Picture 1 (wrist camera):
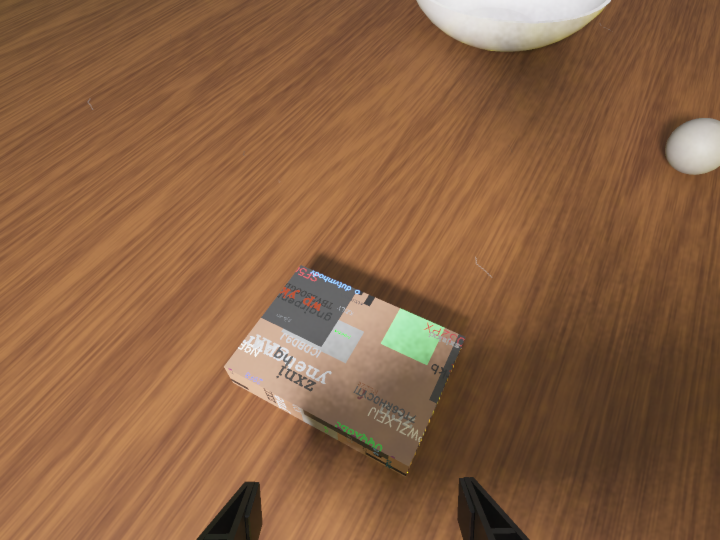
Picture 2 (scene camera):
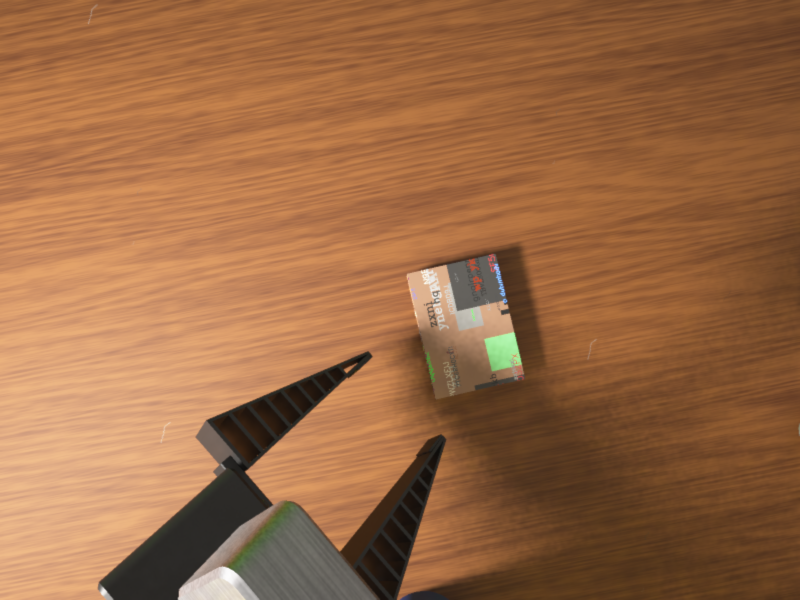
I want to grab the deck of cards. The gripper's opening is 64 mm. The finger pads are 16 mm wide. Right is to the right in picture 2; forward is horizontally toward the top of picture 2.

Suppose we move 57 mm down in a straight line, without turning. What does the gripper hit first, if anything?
The table
